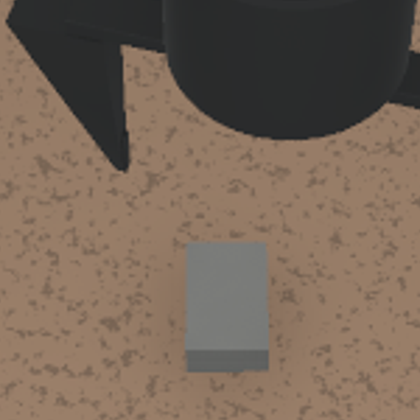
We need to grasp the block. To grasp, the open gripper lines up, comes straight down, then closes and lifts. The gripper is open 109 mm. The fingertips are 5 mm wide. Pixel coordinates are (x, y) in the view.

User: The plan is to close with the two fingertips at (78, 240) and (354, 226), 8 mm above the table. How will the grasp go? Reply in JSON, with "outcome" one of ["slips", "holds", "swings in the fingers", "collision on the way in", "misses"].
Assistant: {"outcome": "misses"}
